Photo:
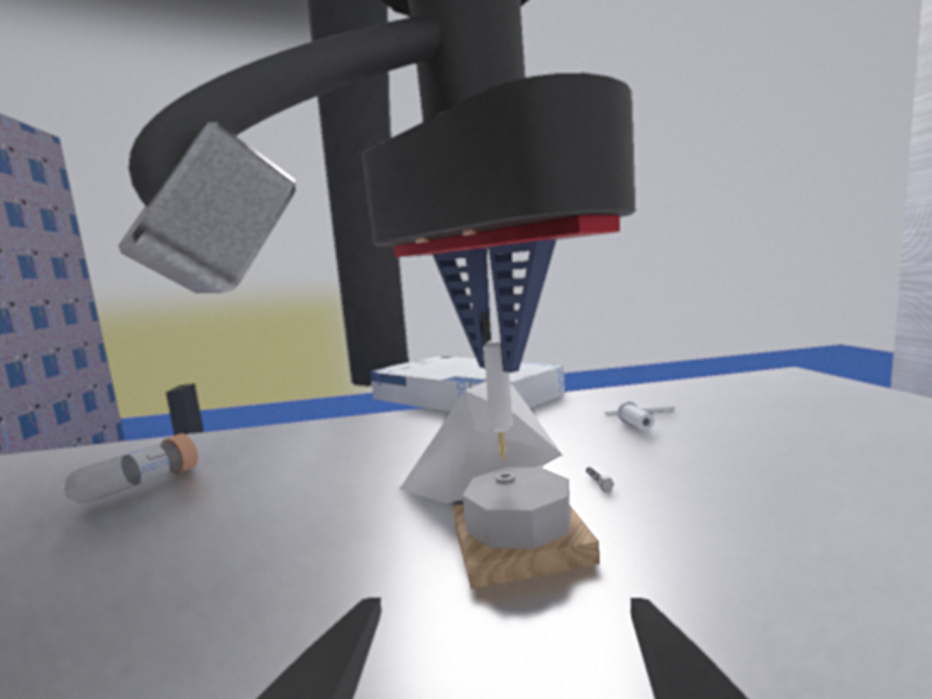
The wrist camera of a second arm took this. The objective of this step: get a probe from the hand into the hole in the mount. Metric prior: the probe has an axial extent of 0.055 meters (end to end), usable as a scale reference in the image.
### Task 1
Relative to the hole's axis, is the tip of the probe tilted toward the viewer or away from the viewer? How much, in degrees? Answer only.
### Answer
1 degree toward
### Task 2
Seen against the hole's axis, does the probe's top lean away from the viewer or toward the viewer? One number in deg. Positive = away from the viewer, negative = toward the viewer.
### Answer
1
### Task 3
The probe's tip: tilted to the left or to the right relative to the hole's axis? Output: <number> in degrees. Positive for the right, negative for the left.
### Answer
0
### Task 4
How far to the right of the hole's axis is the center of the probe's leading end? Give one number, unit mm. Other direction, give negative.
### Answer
0
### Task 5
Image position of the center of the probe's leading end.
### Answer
[503, 461]
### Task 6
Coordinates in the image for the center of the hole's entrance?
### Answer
[505, 475]
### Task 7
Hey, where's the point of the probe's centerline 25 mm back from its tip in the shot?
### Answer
[499, 407]
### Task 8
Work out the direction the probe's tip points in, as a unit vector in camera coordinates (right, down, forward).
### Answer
[0.06, 0.98, 0.18]
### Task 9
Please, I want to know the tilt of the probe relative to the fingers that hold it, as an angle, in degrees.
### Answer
2
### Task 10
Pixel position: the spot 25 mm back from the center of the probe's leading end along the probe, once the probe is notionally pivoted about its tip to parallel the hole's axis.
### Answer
[499, 407]
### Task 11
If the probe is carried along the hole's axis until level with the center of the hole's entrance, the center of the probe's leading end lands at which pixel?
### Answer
[504, 476]
